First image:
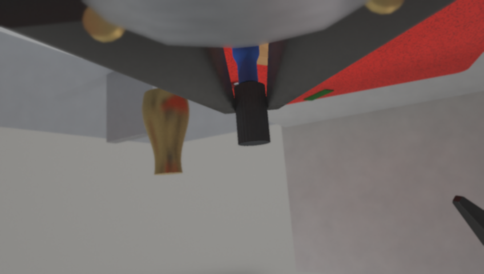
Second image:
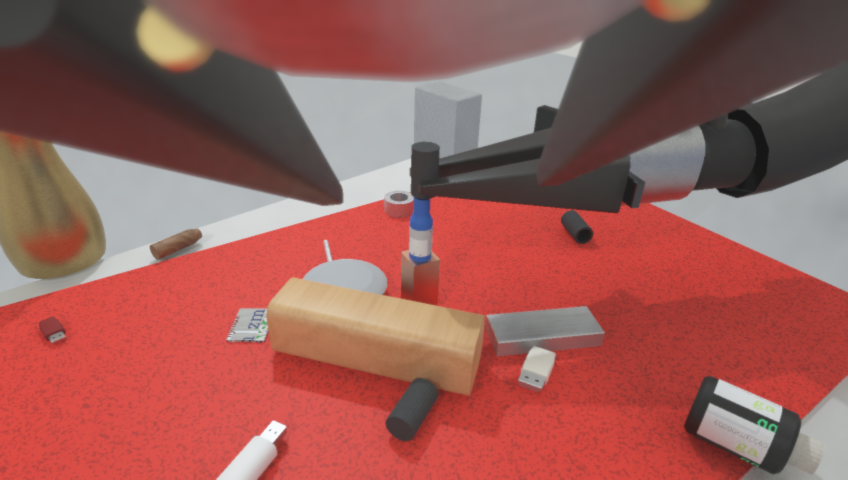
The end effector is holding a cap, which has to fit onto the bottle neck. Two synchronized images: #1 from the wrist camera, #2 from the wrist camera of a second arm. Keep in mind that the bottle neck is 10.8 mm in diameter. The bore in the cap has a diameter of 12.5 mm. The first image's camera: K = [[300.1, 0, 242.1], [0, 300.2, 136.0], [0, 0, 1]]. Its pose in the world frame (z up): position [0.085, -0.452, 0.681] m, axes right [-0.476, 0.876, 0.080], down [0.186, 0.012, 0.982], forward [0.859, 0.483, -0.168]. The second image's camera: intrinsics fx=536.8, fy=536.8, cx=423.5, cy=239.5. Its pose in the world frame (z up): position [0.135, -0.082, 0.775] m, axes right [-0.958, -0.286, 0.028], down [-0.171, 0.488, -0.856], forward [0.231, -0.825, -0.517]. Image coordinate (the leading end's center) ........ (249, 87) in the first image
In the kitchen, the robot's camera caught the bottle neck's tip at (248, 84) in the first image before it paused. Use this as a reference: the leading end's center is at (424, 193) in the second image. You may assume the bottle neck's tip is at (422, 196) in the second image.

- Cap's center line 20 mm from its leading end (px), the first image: (252, 123)
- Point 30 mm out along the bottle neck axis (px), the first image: (253, 138)
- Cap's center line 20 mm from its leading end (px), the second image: (425, 163)
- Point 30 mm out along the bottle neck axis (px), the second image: (423, 151)
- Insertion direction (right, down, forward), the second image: [-0.03, 0.86, 0.52]
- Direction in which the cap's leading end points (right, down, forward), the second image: [-0.03, 0.86, 0.52]
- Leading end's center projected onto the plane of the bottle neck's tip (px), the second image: (424, 196)
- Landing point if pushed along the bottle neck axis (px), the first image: (249, 83)
